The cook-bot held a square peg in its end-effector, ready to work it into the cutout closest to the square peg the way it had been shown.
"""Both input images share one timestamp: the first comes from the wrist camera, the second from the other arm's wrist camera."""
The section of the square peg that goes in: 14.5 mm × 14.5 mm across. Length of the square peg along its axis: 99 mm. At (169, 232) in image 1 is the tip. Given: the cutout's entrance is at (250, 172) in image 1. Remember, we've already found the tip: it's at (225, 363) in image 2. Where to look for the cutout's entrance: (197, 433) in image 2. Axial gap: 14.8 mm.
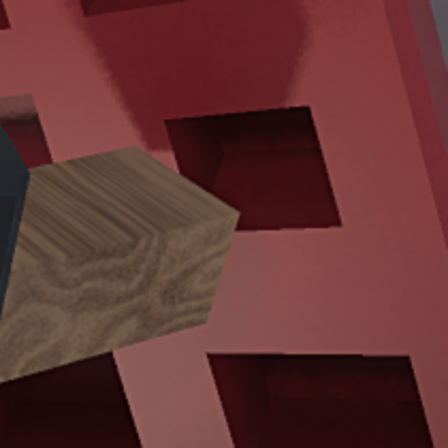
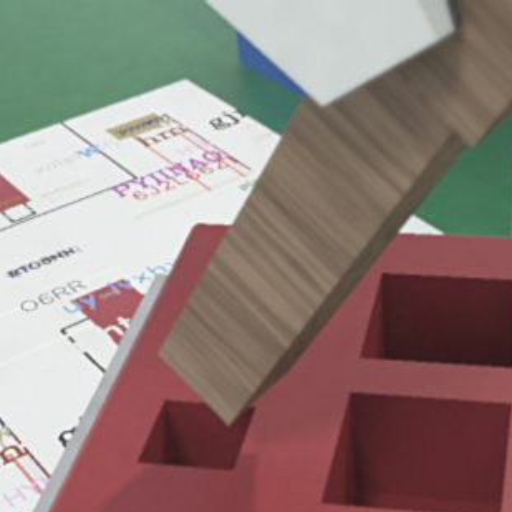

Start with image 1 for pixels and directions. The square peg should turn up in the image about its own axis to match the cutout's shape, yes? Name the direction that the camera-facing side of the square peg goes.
yes
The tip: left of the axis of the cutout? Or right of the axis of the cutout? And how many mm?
left, 5.8 mm
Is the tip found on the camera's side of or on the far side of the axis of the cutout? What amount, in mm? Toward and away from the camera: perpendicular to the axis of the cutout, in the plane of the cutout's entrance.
far side, 2.6 mm
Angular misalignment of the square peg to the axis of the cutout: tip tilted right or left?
right
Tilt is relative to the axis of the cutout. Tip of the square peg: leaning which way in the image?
Right
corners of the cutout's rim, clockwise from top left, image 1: (163, 119), (309, 105), (342, 227), (197, 233)
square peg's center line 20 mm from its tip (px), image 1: (28, 267)
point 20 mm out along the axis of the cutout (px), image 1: (226, 256)
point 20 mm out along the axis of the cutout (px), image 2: (179, 329)
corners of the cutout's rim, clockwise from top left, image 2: (164, 399), (256, 406), (233, 470), (136, 462)
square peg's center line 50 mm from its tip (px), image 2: (368, 152)
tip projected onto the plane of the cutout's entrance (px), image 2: (236, 438)
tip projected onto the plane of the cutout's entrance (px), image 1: (191, 173)
